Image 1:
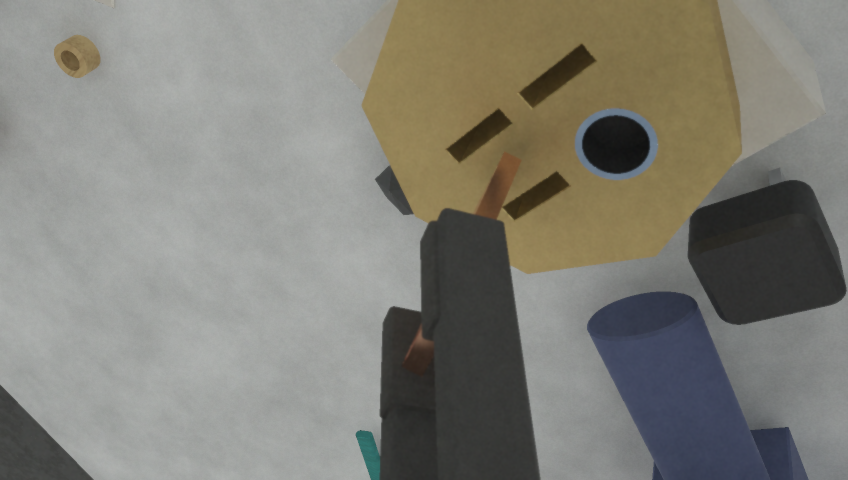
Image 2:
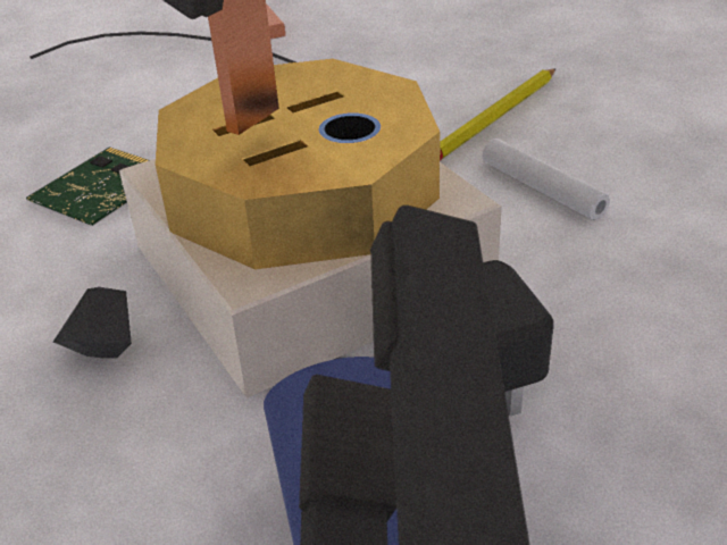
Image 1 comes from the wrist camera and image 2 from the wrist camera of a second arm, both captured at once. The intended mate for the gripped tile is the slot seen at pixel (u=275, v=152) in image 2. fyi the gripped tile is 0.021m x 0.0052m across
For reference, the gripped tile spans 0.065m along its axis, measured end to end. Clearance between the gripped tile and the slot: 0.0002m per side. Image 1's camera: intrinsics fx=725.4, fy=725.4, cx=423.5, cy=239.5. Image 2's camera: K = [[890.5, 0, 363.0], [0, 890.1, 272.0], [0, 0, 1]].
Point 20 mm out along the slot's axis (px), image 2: (268, 97)
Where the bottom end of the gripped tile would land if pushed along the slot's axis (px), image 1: (504, 170)
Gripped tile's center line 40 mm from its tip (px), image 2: (236, 4)
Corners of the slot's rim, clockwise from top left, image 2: (242, 158), (299, 139), (307, 146), (249, 165)
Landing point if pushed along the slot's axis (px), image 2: (256, 139)
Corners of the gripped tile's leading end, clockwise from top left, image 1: (504, 151), (521, 159), (492, 214), (476, 206)
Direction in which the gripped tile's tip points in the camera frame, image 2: [0.06, 0.79, 0.62]
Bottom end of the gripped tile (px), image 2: (253, 120)
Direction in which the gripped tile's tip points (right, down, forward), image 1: [0.31, -0.59, 0.74]
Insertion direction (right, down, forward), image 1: [0.31, -0.58, 0.75]
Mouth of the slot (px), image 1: (534, 197)
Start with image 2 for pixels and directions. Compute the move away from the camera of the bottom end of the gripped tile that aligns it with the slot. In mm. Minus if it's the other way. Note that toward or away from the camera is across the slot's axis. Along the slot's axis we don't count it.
-10.6
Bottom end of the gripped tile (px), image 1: (498, 183)
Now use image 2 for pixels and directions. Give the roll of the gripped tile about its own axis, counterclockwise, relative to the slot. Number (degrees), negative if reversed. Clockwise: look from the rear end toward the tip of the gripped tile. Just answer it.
24
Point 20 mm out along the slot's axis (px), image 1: (520, 237)
